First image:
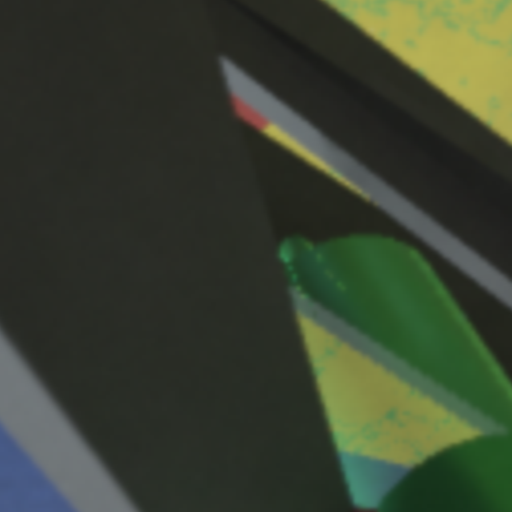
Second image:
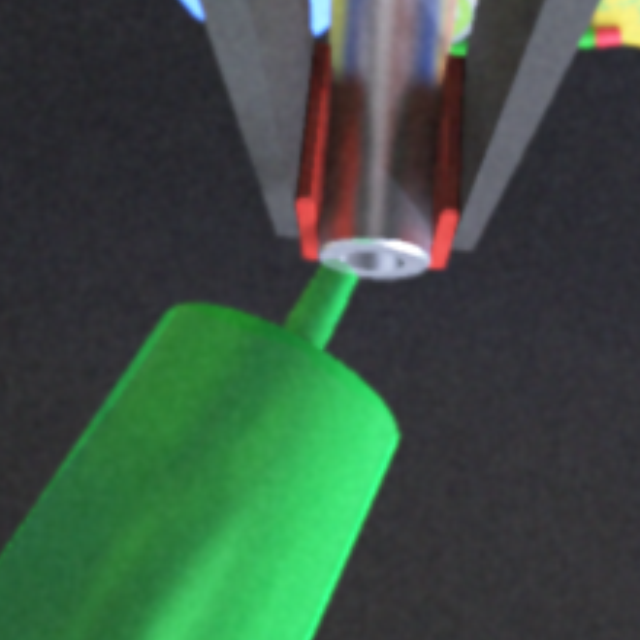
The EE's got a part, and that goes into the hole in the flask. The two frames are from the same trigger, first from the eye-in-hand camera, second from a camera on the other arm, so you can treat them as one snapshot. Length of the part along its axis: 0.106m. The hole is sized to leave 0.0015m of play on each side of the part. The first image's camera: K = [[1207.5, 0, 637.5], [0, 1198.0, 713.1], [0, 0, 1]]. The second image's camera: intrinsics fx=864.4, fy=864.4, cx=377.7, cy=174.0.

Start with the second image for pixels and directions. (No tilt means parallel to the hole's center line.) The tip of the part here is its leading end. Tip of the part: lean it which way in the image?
Left
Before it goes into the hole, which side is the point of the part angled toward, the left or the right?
It's angled toward the right.
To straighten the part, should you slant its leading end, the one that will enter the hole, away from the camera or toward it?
toward
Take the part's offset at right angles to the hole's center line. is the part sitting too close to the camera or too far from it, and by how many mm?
too close to the camera, 17.2 mm
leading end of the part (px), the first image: [294, 248]
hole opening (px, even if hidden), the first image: [142, 130]
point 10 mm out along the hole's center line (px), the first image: [136, 199]
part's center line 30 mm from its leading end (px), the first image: [411, 431]
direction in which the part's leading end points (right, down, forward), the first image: [-0.51, -0.78, 0.36]
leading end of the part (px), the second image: [340, 269]
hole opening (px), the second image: [373, 261]
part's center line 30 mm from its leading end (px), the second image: [170, 576]
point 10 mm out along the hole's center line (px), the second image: [366, 346]
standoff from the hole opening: 6.6 mm
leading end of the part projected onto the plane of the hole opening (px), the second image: [346, 205]
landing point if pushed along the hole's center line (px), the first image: [295, 205]
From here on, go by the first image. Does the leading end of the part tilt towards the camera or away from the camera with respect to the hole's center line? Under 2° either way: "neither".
away
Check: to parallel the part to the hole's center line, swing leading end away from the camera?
no
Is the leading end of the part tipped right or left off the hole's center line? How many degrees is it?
left, 23°
